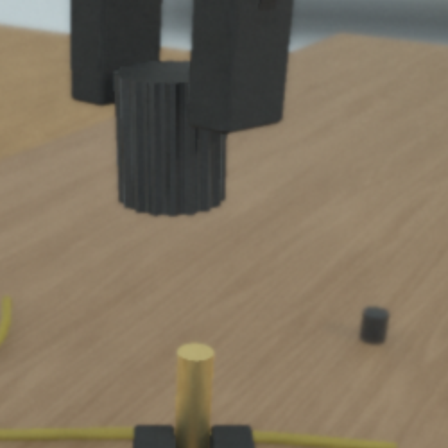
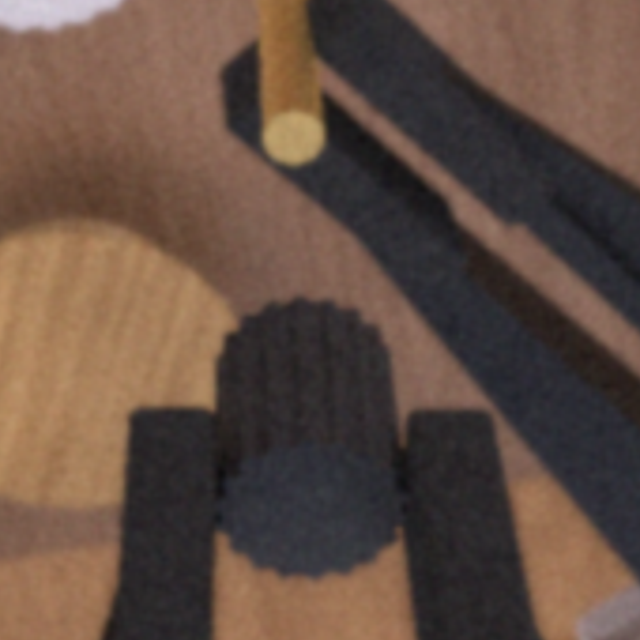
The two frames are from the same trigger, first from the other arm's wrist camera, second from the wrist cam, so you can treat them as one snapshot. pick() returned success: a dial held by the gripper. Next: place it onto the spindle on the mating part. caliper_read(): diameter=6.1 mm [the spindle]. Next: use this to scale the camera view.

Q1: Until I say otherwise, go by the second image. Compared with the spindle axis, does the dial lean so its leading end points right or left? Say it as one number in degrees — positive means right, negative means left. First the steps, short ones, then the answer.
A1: Leading end at [303, 365]
10 mm back along its center line: [307, 441]
If it were straight, that would be at [307, 438]
The difference has a component of 0.5 px left
At about 11.72 px/mm, that's 0.5 / 11.72 = 0.0 mm
Its rear end leans asin(0.0 / 10) = 0° that way
Answer: 0
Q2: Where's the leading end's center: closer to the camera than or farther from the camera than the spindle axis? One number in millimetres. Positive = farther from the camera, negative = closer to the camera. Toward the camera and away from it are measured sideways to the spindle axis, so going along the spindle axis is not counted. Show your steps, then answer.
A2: The second image: leading end at [303, 365], spindle at [293, 137]
The first image: leading end at [171, 198], spindle at [195, 351]
Let g be the gap along the axis, d the offset away from the second image's camera, and s the offset to the right in the second image
s ≈ -0.5 mm
In the second image it looks 20.5 mm out along the axis: 0.51 g + 0.86 d = 20.5
In the first image it looks 22.5 mm out along the axis: 0.88 g - 0.38 d - 0.27 s = 22.5
Solving: g = 28.4 mm, d = 7.0 mm
Answer: 7.0
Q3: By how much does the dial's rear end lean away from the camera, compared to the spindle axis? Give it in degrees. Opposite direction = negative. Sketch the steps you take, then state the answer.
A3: Leading end at [303, 365]
10 mm back along its center line: [307, 441]
If it were straight, that would be at [307, 438]
The difference has a component of 3.8 px farther from the camera
At about 9.05 px/mm, that's 3.8 / 9.05 = 0.4 mm
Its rear end leans asin(0.4 / 10) = 2° that way, so its leading end points closer to the camera
Answer: 2
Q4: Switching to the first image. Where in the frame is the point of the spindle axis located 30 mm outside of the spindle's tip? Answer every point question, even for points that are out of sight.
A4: [202, 177]
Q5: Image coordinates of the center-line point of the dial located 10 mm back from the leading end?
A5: [171, 131]
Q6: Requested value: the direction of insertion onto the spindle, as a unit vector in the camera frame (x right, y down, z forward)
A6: [-0.01, 0.91, 0.42]
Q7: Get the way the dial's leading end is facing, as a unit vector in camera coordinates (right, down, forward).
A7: [0.02, 0.89, 0.45]
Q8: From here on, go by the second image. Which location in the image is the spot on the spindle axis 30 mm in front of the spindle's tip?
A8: [305, 314]
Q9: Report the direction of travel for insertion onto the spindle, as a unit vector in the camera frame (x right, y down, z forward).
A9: [-0.01, -0.51, 0.86]
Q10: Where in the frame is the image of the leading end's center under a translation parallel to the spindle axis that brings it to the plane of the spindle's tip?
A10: [292, 195]
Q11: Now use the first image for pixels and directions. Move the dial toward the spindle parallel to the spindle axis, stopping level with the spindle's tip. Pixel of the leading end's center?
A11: [167, 366]
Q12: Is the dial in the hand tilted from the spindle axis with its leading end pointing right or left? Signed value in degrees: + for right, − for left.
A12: 2
